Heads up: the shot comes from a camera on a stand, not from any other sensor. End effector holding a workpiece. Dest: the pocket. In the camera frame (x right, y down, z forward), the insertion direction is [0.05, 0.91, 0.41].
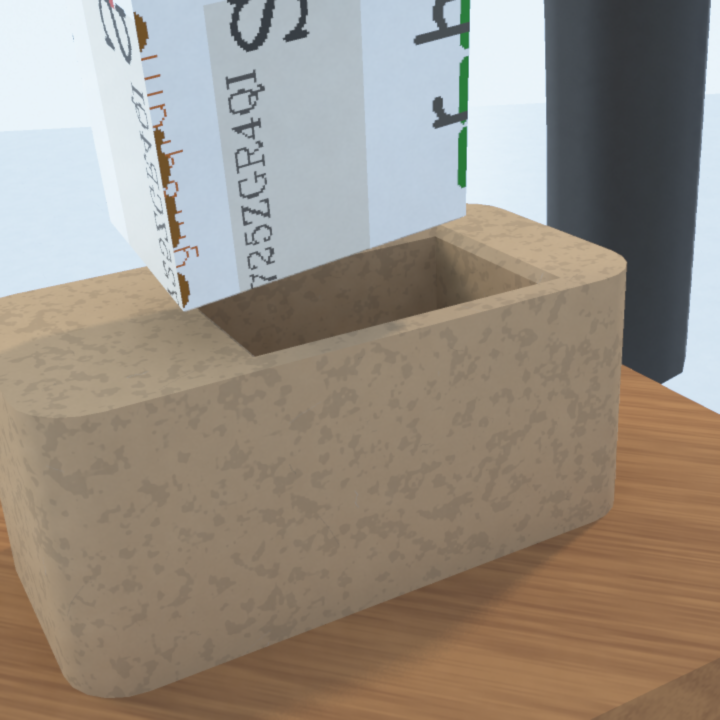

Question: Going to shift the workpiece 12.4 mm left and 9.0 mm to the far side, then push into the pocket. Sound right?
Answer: Not yet. That move goes the wrong way. Swing the workpiece's tail end 13° to the far side, pivoting on its bottom. Shift the workpiece 12.4 mm right and 9.0 mm to the far side. Then slide it straight in.
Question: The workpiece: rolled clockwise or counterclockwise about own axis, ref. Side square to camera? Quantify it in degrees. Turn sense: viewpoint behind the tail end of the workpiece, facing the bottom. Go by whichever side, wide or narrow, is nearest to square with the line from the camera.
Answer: Counterclockwise, 24°
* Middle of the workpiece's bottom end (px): [287, 221]
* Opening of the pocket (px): [359, 280]
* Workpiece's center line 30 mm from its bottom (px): [271, 58]
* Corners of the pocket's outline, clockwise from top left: [178, 284], [435, 227], [545, 277], [259, 350]
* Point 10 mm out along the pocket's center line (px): [356, 230]
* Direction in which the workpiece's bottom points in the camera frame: [0.04, 0.79, 0.61]
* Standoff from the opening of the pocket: 15.2 mm
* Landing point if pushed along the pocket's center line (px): [293, 302]
